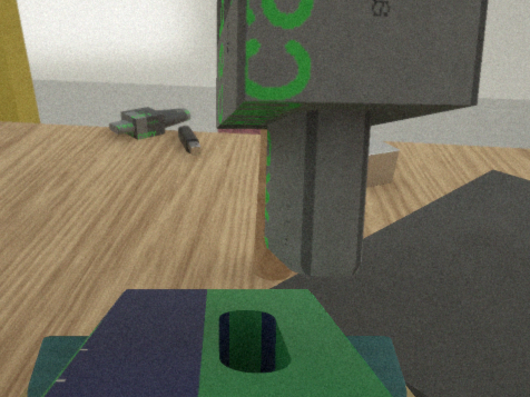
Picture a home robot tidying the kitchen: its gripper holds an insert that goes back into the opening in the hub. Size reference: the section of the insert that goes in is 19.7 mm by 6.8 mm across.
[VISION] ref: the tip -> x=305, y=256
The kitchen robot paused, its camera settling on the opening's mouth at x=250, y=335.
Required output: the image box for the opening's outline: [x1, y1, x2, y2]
[218, 310, 291, 372]
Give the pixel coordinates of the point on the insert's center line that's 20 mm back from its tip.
x=314, y=63
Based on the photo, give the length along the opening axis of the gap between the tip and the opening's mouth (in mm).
9.1 mm
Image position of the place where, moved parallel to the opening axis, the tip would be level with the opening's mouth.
x=303, y=336
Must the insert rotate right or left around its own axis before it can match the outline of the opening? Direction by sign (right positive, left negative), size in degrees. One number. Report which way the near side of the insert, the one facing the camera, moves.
-5
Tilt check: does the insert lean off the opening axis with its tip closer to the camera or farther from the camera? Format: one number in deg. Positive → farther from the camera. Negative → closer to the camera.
1
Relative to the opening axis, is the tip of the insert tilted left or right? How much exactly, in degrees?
left, 1°
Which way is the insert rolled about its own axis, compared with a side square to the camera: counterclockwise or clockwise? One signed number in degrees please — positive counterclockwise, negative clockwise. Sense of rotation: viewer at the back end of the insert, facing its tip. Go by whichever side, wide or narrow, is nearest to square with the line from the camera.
16
